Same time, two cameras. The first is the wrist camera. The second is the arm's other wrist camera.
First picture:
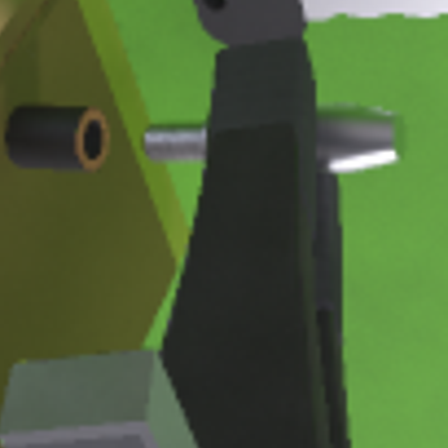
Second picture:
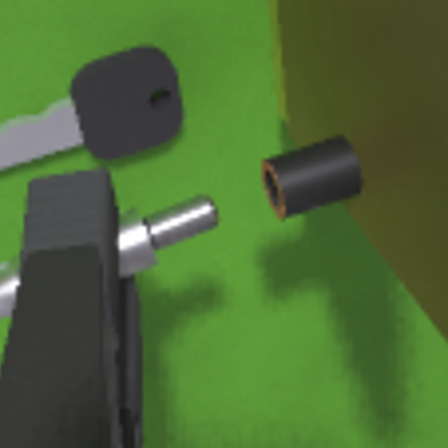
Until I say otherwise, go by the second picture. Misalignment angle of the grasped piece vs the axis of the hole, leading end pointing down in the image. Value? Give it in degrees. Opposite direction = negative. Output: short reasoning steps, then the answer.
Leading end at (214, 208)
30 mm back along its center line: (28, 283)
If it were straight, that would be at (23, 269)
The difference has a component of 14.8 px down in the image
At about 6.68 px/mm, that's 14.8 / 6.68 = 2.2 mm
Its tail end leans asin(2.2 / 30) = 4° that way, so its leading end points up in the image
Answer: -4
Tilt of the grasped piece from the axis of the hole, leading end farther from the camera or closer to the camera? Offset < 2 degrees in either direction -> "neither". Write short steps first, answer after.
If it were straight, the grasped piece would be seen about 79° from end-on
It's seen about 83° from end-on
Its tail end leans 83 - 79 = 4° farther from the camera, so its leading end points closer to the camera
Answer: Closer
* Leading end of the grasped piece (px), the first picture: (149, 142)
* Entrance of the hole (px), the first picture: (93, 139)
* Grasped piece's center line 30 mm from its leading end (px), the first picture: (346, 138)
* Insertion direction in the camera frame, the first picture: [-0.93, -0.05, 0.37]
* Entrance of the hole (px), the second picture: (272, 189)
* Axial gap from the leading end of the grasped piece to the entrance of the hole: 9.2 mm
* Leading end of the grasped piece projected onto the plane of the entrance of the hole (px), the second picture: (272, 190)
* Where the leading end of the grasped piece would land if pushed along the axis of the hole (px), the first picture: (92, 139)
